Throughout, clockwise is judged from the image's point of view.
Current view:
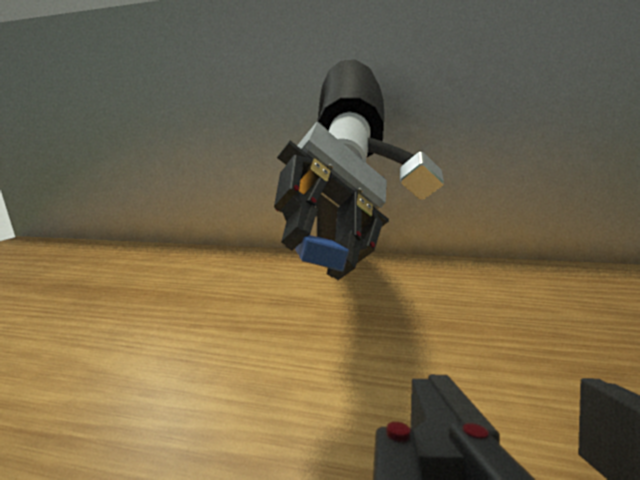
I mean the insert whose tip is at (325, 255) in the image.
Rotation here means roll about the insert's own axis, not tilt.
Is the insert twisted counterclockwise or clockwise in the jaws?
Counterclockwise
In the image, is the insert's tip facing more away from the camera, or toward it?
Toward
